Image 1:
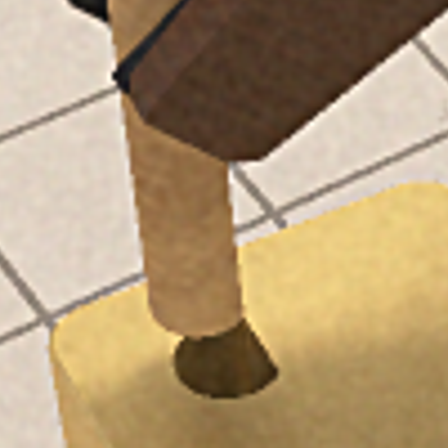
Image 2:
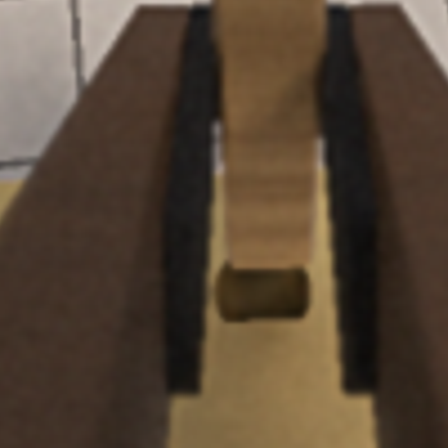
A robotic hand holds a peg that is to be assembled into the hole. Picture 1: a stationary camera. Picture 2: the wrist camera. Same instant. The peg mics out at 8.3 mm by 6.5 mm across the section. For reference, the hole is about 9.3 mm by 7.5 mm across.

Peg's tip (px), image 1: [200, 299]
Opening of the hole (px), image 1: [230, 356]
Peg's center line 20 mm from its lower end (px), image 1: [179, 127]
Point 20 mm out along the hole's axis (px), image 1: [208, 189]
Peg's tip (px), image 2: [270, 243]
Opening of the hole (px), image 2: [262, 291]
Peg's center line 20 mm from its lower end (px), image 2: [269, 142]
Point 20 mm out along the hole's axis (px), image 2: [263, 197]
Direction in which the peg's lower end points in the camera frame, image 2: [0.00, 0.61, 0.79]
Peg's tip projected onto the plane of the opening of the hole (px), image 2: [270, 275]
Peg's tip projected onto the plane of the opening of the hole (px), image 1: [208, 358]
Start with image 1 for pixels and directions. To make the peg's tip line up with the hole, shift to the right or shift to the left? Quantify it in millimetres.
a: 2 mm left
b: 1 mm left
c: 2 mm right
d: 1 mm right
c
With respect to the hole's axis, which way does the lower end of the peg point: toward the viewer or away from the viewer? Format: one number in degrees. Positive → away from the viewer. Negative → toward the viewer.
0
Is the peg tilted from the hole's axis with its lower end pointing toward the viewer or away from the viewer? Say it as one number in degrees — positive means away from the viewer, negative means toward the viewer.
0
